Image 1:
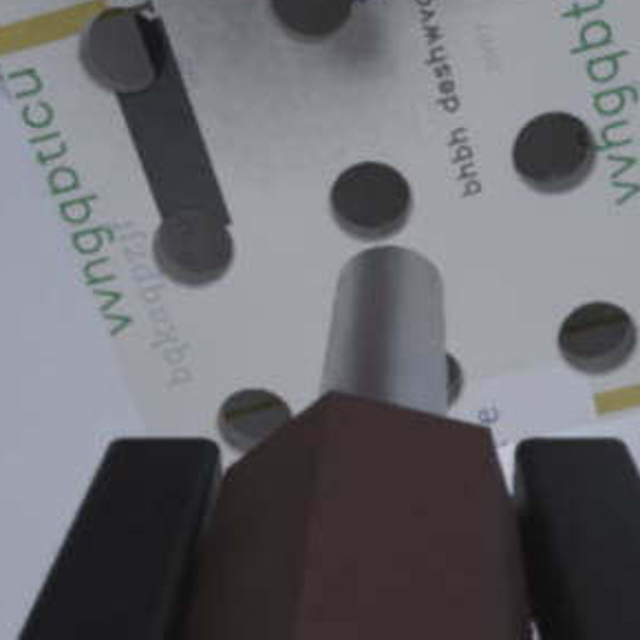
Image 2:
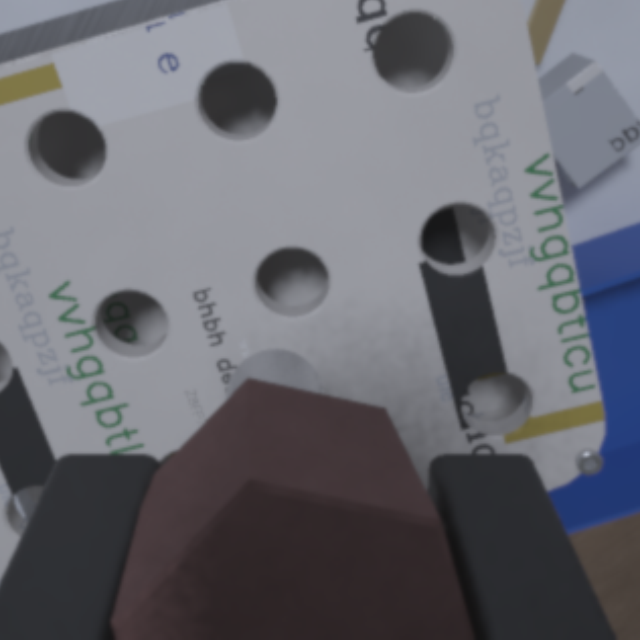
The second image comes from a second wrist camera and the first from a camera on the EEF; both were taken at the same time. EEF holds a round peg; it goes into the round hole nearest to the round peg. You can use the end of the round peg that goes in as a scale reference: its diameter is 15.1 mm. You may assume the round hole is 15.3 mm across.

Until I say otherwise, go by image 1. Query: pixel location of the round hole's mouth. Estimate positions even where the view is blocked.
(370, 201)
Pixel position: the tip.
(390, 284)
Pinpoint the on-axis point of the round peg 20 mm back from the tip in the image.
(383, 386)
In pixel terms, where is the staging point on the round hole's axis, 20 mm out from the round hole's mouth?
(370, 243)
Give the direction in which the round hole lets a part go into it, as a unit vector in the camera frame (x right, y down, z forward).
[0.00, -0.26, 0.96]
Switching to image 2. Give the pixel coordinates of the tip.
(274, 393)
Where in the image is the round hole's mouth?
(292, 283)
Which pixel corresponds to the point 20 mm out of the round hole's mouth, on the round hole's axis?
(291, 328)
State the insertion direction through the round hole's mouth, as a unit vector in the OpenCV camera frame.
[0.00, -0.26, 0.96]
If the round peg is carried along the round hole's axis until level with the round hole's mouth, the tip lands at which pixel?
(279, 291)
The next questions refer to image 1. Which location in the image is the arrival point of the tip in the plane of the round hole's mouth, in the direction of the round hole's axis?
(385, 192)
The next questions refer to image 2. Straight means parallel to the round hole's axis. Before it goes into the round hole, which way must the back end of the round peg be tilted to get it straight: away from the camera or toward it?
The back end must be tilted 11° away from the camera.
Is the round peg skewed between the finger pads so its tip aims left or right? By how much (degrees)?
left, 4 degrees
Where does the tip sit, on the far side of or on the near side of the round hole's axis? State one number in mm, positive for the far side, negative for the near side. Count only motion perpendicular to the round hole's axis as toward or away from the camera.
1.9
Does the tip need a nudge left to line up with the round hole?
no
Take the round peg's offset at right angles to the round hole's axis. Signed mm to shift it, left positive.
-2.6 mm
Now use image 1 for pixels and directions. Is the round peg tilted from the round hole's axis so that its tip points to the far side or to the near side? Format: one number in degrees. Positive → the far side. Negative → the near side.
-11
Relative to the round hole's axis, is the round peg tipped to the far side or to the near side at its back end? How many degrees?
far side, 11 degrees
